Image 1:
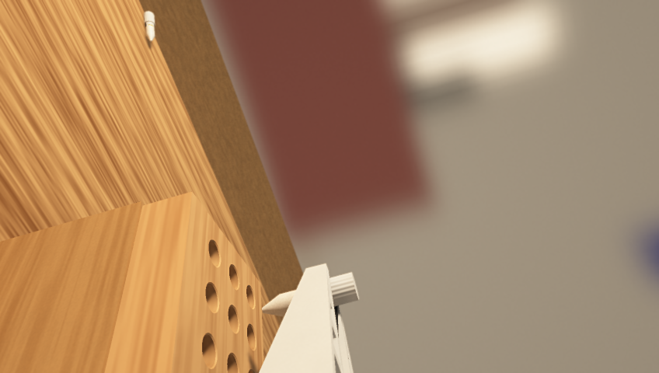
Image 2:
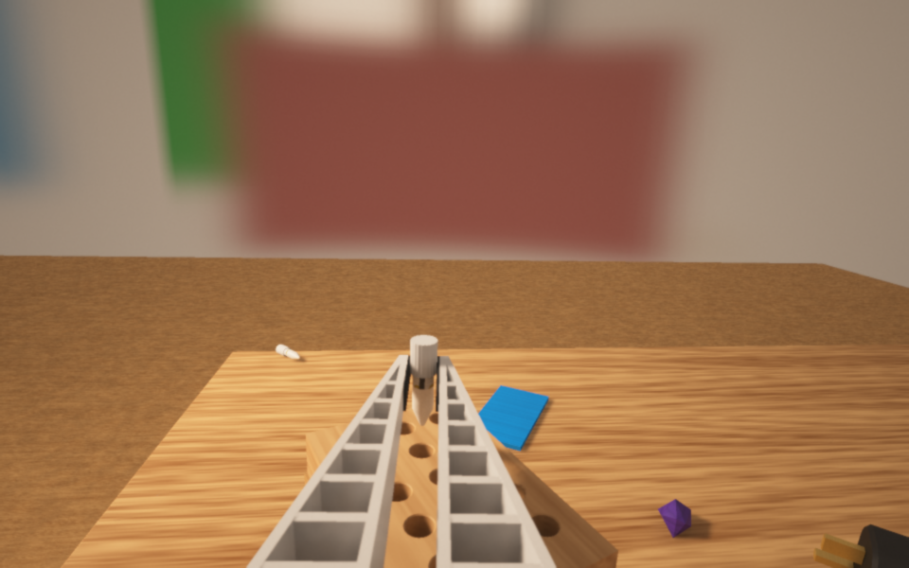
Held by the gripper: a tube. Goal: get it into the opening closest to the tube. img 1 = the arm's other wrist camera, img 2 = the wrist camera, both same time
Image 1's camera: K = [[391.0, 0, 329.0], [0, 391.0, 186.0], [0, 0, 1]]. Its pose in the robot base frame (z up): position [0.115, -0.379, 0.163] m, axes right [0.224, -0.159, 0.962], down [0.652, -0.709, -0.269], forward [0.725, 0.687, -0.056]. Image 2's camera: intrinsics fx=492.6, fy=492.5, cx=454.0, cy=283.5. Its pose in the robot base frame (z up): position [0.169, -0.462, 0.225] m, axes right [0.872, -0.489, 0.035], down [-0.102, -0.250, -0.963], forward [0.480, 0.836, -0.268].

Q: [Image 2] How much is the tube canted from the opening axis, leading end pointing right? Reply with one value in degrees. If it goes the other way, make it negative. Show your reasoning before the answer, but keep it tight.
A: Leading end at (422, 424)
30 mm back along its center line: (423, 354)
If it were straight, that would be at (423, 354)
The difference has a component of 0.0 px left
At about 2.65 px/mm, that's 0.0 / 2.65 = 0.0 mm
Its back end leans asin(0.0 / 30) = 0° that way
Answer: 0
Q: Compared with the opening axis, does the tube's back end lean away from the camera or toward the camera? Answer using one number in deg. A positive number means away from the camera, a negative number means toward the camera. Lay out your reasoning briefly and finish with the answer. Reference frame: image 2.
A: Leading end at (422, 424)
30 mm back along its center line: (423, 354)
If it were straight, that would be at (423, 354)
The difference has a component of 0.0 px away from the camera
At about 1.07 px/mm, that's 0.0 / 1.07 = 0.0 mm
Its back end leans asin(0.0 / 30) = 0° that way
Answer: 0
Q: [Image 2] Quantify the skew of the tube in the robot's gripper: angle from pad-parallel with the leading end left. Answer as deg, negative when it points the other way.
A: 0
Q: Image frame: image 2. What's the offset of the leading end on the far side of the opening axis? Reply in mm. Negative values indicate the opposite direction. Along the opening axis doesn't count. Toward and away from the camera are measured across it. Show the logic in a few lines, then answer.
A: Image 2: leading end at (422, 424), opening at (421, 450)
Image 1: leading end at (262, 310), opening at (234, 319)
Let g be the gap along the axis, d the offset away from image 2's camera, and s the offset to the right in image 2
s ≈ 0.1 mm
In image 2 it looks 9.7 mm out along the axis: 0.83 g + 0.56 d = 9.7
In image 1 it looks -0.4 mm across the axis (down is positive): -0.58 d + 0.82 s = -0.4
Solving: g = 11.1 mm, d = 0.8 mm
Answer: 0.8
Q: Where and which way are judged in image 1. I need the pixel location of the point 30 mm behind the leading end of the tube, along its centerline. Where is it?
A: (340, 289)
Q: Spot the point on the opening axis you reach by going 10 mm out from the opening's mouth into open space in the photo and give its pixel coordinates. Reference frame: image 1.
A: (259, 312)
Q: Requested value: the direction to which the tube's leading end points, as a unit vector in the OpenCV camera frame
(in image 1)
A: [-0.96, 0.27, 0.06]
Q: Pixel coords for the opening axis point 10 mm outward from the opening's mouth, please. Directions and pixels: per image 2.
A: (422, 428)
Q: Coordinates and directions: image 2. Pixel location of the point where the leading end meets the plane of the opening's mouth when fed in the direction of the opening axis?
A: (422, 449)
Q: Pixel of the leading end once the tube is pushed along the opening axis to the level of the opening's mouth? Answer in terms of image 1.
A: (234, 317)
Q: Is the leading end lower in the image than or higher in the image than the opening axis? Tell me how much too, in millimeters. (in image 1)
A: Higher, 0.4 mm
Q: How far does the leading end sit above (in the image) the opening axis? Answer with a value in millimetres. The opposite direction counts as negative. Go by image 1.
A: 0.4
